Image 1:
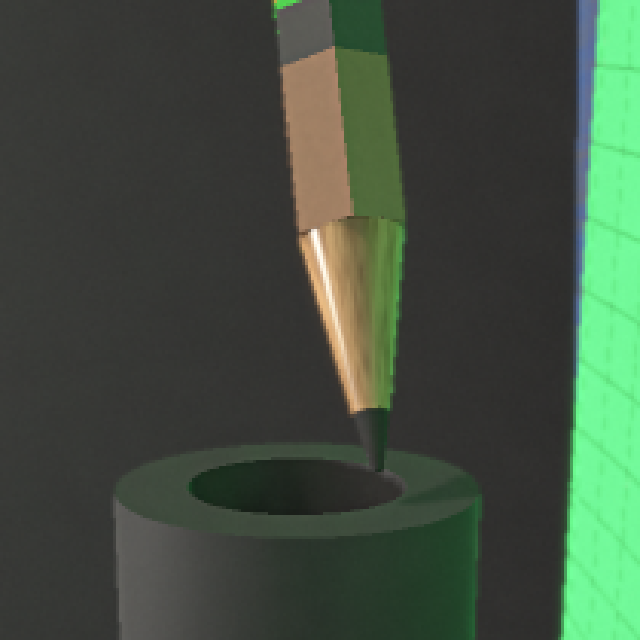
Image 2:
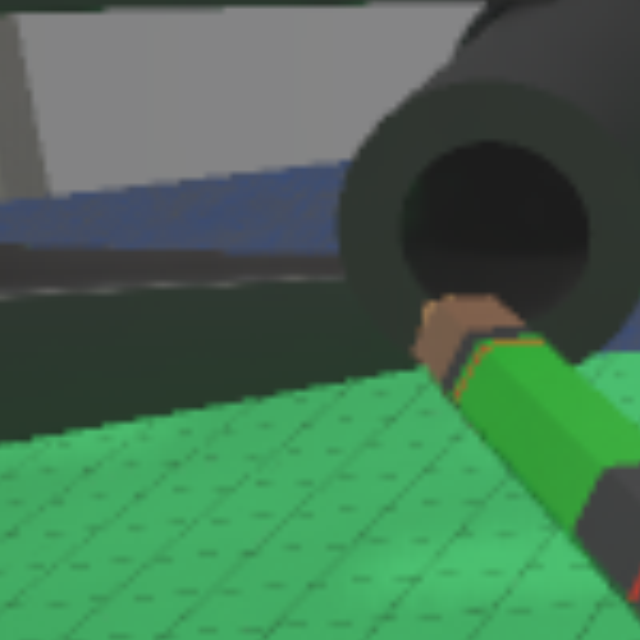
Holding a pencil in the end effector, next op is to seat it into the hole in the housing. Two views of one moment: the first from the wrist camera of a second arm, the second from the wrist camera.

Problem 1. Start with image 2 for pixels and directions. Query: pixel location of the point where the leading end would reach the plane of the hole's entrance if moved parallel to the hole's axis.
(435, 297)

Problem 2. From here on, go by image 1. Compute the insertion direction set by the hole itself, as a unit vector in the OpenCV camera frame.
[0.00, 0.96, 0.29]

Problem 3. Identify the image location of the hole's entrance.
(297, 484)

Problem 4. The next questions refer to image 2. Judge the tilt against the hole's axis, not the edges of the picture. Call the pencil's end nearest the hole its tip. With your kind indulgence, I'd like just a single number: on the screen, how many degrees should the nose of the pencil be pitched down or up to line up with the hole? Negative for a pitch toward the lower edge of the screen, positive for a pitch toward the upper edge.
+5°

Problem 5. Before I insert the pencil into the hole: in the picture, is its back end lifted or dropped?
Lifted

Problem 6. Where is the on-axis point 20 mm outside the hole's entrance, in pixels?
(426, 317)

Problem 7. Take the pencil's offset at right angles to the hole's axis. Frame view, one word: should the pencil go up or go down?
up

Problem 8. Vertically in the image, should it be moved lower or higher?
Higher

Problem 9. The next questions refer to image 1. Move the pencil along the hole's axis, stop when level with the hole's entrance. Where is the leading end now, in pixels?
(377, 504)

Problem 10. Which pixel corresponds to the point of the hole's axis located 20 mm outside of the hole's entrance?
(296, 160)

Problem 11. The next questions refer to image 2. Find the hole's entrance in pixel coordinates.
(494, 234)

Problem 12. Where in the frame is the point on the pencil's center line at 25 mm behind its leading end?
(497, 375)

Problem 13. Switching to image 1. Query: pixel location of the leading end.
(377, 471)

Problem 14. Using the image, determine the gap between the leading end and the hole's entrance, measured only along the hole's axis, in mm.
2

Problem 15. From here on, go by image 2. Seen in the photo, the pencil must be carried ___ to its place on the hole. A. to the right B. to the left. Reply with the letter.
A

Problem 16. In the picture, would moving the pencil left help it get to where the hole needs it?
No

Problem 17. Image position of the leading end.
(428, 305)

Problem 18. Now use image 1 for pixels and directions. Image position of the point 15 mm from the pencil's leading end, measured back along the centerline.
(351, 233)

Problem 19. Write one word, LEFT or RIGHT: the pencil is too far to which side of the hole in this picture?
RIGHT

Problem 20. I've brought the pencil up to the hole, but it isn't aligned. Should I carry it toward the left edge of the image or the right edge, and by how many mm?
The left edge, 5 mm

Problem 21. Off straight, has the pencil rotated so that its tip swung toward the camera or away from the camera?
Toward the camera

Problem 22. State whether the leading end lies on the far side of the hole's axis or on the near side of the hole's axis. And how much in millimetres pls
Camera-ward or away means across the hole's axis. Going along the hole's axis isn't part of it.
5 mm to the near side

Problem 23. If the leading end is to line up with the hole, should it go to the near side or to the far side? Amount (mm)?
5 mm to the far side
